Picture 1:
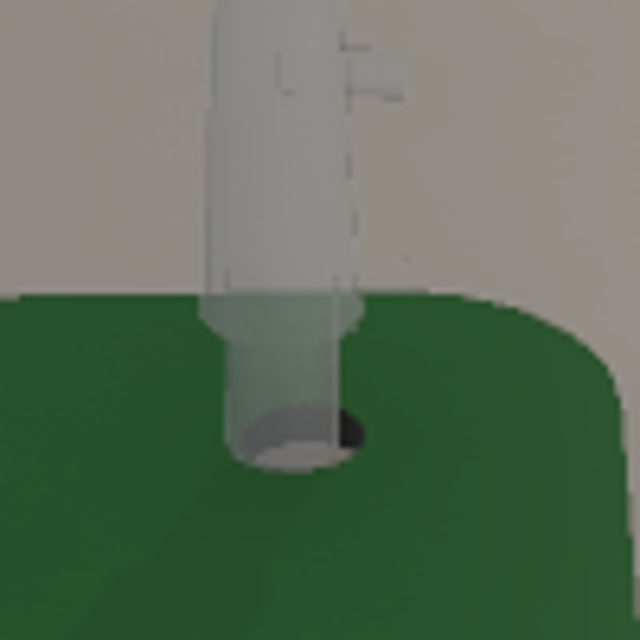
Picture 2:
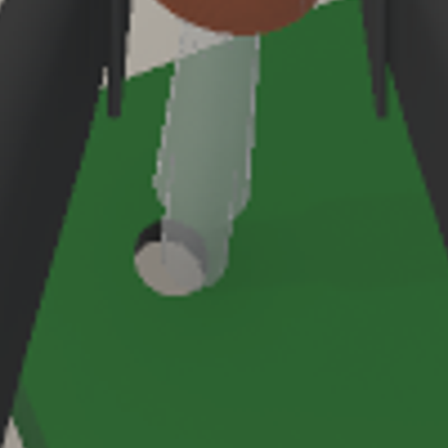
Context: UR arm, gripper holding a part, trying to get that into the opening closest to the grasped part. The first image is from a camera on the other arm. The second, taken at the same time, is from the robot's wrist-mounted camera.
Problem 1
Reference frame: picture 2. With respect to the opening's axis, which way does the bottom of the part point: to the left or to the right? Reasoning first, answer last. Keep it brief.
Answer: Bottom at (193, 256)
30 mm back along its center line: (218, 52)
If it were straight, that would be at (236, 55)
The difference has a component of 17.9 px to the left
At about 8.54 px/mm, that's 17.9 / 8.54 = 2.1 mm
Its top leans asin(2.1 / 30) = 4° that way, so its bottom points to the right
So: Right

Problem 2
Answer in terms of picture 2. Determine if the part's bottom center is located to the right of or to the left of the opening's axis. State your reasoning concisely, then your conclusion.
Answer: Bottom at (193, 256), opening at (171, 256)
Gap along the axis ≈ 0.6 mm
Pushed straight in, it lands at (192, 260)
Its miss has a component of 21.2 px to the right
Scale that way ≈ 8.26 px/mm
Offset = 21.2 / 8.26 = 2.6 mm
So: Right

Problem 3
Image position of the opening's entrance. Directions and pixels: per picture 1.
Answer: (303, 436)

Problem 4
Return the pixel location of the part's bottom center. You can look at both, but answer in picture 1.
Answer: (283, 445)

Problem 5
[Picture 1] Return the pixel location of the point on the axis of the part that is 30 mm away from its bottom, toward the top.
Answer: (279, 67)

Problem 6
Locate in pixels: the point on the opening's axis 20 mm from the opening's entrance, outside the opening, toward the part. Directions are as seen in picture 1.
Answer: (289, 198)

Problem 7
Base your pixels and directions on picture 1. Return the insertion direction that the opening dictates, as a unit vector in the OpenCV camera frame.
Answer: [0.00, 0.84, 0.55]

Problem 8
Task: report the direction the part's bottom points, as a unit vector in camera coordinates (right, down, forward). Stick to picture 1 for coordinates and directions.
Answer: [-0.04, 0.87, 0.50]

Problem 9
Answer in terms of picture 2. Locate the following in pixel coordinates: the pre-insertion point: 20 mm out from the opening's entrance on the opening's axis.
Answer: (199, 124)

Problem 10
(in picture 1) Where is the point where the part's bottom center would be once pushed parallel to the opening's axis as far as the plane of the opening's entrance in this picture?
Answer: (283, 452)
